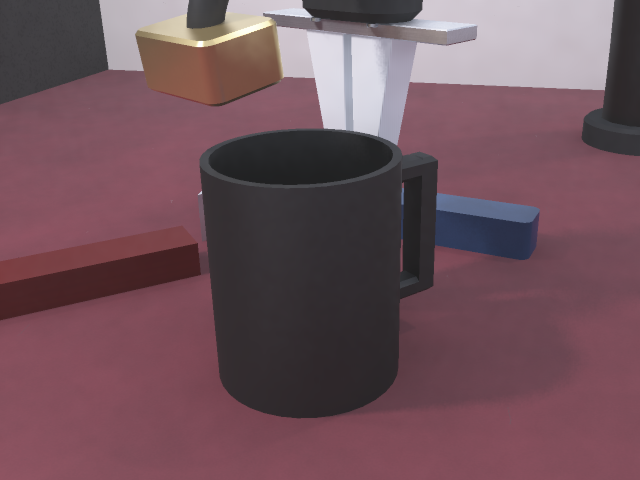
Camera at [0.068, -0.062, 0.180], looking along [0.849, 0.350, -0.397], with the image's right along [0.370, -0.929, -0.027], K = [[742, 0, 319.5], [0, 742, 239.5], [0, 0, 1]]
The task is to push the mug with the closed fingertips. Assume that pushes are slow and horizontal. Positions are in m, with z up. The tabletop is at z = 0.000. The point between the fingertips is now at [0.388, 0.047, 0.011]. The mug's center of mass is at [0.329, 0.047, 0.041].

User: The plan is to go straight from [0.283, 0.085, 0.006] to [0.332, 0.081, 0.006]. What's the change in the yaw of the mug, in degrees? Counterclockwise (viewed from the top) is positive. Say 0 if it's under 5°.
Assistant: -23
